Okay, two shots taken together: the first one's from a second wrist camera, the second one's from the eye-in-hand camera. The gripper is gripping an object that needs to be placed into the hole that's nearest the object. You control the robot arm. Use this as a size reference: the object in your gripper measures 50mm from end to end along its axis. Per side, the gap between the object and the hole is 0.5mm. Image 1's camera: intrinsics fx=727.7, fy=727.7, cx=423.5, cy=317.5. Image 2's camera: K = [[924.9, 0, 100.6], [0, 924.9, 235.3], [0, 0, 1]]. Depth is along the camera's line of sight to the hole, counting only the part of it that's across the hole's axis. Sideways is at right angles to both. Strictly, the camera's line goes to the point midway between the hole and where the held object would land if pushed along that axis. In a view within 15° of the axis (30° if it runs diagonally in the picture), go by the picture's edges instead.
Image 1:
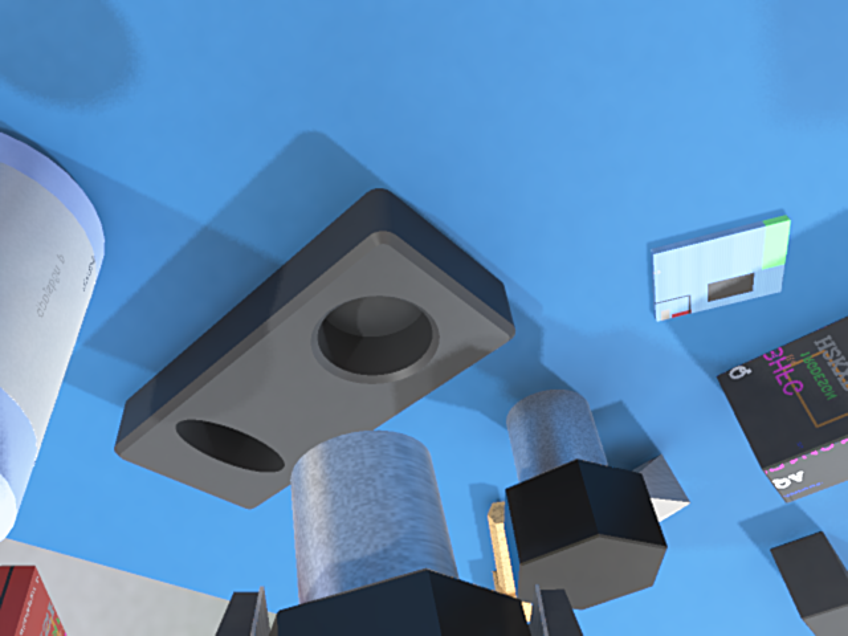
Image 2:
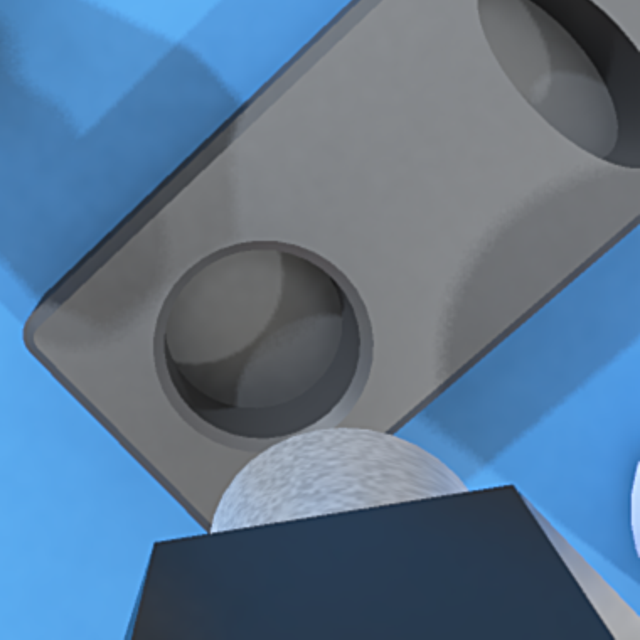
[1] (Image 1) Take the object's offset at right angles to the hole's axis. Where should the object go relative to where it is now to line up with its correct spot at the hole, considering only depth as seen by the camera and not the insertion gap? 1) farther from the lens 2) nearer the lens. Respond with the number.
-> 1
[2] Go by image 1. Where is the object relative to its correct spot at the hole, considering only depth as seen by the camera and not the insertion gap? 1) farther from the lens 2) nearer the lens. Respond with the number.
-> 2
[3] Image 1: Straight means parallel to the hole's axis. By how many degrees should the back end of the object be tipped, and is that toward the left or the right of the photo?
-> 5°, toward the left.
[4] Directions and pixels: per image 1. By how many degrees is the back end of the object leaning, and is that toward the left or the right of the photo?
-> 5°, toward the right.
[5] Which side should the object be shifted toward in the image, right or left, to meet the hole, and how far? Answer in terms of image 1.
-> Right, 4 mm
